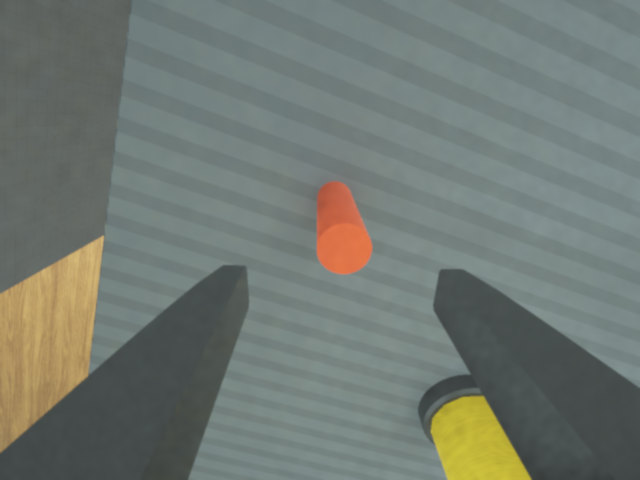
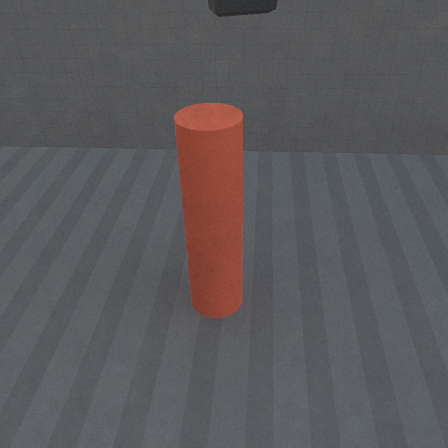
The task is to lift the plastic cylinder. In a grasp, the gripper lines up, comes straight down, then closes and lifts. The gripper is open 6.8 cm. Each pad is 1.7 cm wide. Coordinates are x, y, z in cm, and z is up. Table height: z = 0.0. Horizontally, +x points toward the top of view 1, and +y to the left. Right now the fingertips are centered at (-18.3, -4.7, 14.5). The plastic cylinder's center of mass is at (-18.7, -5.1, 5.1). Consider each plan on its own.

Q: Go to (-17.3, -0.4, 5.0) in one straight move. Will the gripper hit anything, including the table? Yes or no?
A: Yes

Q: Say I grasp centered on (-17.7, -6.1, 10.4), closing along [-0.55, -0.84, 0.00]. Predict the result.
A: The fingers miss it, and close on air.

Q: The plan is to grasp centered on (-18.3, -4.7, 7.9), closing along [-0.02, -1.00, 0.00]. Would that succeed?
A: Yes

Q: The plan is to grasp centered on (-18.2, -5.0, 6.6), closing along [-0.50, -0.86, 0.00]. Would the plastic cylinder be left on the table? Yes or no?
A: No

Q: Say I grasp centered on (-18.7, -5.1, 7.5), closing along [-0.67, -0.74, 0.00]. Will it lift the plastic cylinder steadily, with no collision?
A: Yes

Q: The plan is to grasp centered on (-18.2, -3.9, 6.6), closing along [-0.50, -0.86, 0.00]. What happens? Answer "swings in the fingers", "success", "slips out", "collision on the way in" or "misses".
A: success

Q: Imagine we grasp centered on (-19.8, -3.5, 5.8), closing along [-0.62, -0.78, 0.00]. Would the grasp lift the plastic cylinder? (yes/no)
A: no

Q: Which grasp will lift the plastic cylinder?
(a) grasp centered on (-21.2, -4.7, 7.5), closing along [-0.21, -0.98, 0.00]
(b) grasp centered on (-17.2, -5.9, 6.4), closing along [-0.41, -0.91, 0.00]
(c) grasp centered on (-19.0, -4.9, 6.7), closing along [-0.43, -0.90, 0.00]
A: (c)

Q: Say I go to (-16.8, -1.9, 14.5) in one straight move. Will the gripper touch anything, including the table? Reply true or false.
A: false

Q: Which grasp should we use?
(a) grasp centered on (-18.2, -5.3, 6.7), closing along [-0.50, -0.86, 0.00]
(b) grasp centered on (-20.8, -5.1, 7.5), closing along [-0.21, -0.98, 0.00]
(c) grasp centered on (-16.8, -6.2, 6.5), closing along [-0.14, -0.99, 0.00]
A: (a)

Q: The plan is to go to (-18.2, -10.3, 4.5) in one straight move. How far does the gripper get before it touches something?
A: About 5.1 cm

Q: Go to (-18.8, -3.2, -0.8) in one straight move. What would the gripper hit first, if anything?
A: The plastic cylinder
